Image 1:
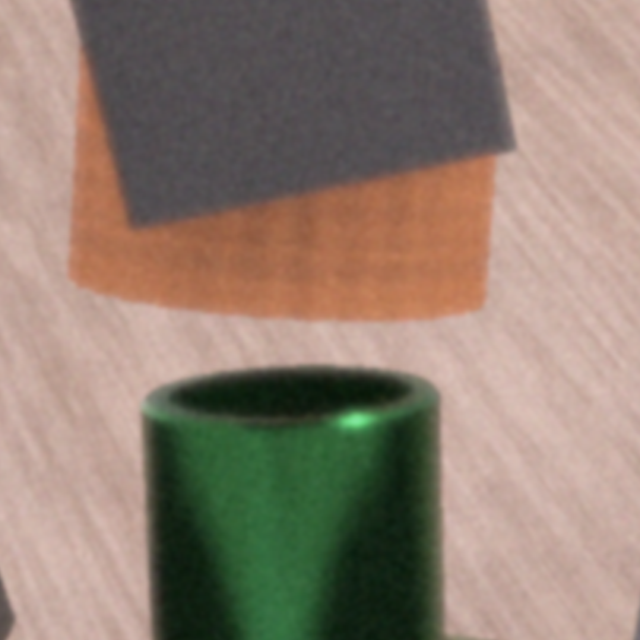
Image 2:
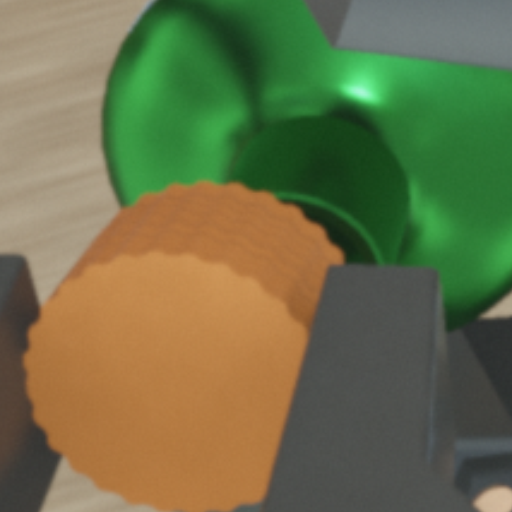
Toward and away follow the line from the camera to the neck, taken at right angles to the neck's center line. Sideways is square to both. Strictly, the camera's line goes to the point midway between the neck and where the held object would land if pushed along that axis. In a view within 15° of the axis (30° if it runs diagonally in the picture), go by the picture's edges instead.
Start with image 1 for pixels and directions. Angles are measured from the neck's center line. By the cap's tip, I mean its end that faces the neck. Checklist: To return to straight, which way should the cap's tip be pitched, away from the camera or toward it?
The tip should be pitched 2° away from the camera.
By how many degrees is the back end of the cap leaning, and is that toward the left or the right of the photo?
5°, toward the right.
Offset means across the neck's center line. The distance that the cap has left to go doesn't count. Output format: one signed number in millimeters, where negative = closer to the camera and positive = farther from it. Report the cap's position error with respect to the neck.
4
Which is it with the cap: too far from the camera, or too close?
Too far from the camera, 4 mm.
